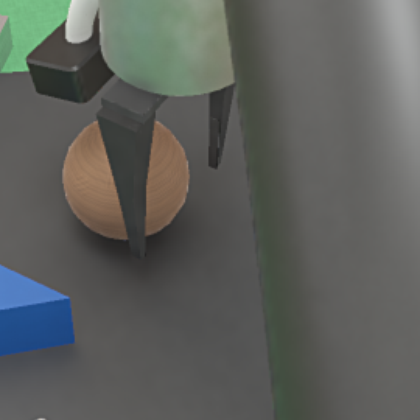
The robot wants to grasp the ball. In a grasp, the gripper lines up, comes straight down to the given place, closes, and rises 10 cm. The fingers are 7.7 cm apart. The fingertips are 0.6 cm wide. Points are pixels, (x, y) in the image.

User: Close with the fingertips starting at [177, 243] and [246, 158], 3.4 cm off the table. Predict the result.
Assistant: The fingers miss it, and close on air.
